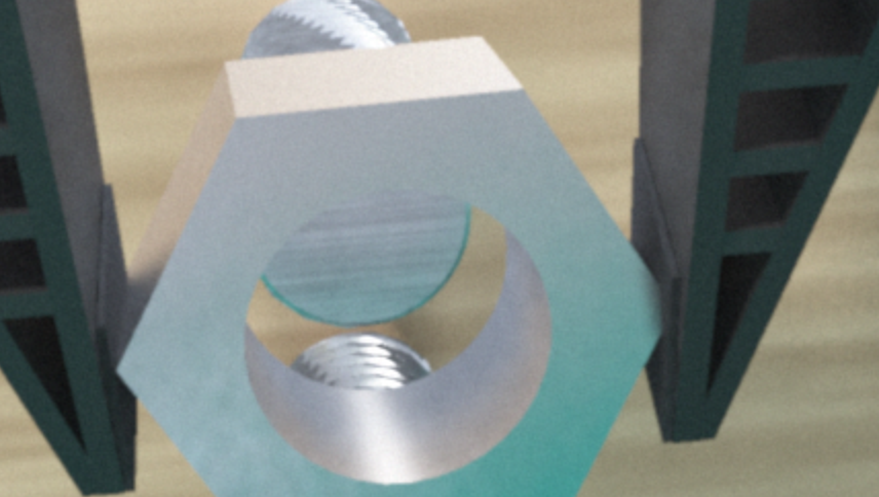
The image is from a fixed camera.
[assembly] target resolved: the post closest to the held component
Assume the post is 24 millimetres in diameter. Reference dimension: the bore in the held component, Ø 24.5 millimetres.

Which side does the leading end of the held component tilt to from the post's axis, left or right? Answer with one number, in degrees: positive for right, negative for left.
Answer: -2.7
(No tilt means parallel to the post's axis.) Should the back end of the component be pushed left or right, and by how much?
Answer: Left, 2.7°
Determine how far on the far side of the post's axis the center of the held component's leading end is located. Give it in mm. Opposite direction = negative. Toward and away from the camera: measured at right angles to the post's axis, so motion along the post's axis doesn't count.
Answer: -3.3
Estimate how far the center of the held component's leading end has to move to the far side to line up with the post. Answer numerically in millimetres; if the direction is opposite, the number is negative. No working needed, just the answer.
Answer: +3.3
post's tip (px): x=357, y=220
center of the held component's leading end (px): x=370, y=260
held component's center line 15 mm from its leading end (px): x=390, y=316
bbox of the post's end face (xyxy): [248, 114, 465, 322]
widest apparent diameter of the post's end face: 217 px
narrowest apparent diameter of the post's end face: 206 px
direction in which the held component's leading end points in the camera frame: [-0.12, -0.23, 0.97]
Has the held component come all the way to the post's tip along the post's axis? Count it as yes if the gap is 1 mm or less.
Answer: no
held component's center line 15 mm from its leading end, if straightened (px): x=382, y=316
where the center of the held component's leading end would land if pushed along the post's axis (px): x=355, y=187
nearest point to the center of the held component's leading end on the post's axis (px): x=372, y=296
